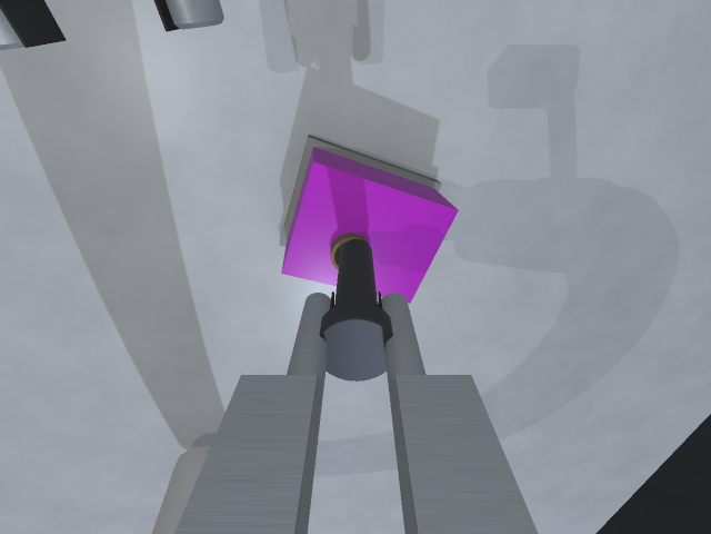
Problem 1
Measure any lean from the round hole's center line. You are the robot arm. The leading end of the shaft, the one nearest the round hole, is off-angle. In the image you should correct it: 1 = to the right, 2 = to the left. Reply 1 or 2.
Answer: 2
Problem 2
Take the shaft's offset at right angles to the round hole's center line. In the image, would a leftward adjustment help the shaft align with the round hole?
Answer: Yes
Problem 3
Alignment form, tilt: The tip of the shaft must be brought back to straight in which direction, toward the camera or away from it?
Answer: The tip must be brought back 4° toward the camera.
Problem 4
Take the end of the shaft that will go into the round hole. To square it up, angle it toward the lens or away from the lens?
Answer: Toward the lens
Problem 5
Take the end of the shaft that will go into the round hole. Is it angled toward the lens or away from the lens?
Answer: Away from the lens
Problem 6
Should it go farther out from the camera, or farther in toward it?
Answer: Farther out from the camera, 5 mm.
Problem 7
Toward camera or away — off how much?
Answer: 5 mm toward the camera.
